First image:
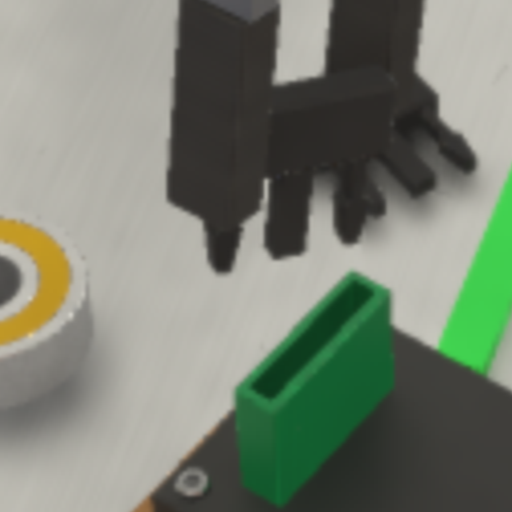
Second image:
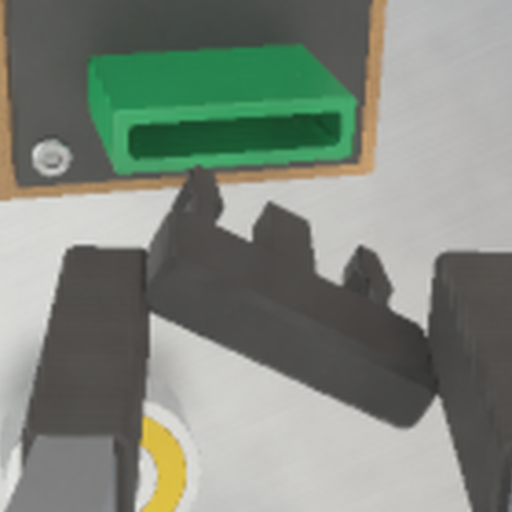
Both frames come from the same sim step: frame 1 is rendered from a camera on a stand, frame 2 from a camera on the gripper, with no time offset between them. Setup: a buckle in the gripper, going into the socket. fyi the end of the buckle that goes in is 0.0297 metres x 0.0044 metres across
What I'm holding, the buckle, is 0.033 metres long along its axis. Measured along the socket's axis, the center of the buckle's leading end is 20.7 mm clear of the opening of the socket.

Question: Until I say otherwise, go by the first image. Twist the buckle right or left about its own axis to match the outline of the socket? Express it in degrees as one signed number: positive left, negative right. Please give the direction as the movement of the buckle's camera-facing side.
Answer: -27
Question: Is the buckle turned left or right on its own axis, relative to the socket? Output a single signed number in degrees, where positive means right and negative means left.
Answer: -27
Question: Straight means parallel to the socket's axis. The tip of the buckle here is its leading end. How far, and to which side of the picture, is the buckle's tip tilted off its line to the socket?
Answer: 8° to the left
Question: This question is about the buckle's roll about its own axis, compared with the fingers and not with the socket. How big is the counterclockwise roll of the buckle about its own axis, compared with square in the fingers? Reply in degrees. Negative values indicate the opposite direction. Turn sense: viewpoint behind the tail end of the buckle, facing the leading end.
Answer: -27
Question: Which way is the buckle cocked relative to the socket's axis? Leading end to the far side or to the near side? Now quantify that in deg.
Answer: Near side, 10°
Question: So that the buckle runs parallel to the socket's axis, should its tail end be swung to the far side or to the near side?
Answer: Near side
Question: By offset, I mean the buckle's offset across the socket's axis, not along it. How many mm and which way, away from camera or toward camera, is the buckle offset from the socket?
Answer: 2.2 mm away from the camera.
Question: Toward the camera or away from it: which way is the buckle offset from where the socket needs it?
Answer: Away
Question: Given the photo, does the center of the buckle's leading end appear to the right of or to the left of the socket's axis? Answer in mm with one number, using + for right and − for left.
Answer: -4.0
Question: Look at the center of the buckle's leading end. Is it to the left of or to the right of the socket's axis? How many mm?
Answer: Left, 4.0 mm
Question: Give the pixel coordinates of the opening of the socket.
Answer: [313, 339]
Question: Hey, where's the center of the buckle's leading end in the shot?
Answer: [284, 251]
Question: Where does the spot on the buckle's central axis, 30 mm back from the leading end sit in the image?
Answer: [298, 106]
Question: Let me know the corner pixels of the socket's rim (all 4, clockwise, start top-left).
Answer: [353, 279], [377, 291], [271, 401], [247, 387]
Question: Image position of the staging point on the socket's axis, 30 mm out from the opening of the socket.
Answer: [306, 222]
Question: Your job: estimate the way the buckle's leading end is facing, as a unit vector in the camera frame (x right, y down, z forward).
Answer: [-0.11, 0.77, 0.62]
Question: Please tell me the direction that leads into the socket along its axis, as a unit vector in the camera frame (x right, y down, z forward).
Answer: [0.01, 0.65, 0.76]
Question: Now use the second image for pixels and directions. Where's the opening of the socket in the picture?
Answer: [236, 135]
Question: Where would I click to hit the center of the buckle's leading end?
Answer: [280, 222]
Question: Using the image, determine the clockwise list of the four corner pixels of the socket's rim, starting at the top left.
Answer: [128, 124], [342, 111], [340, 146], [128, 160]
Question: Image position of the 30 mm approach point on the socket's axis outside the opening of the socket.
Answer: [294, 218]
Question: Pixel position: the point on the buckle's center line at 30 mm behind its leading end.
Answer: [292, 335]
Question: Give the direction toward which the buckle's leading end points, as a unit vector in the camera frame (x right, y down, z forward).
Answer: [0.05, -0.48, 0.88]
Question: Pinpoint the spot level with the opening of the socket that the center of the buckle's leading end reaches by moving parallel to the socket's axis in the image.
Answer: [242, 165]
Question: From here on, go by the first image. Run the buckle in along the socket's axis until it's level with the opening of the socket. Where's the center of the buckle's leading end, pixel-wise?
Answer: [289, 331]
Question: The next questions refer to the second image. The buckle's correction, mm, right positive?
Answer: -0.9 mm
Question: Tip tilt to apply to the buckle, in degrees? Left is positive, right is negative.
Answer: +13°
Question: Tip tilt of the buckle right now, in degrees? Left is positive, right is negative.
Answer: -13°
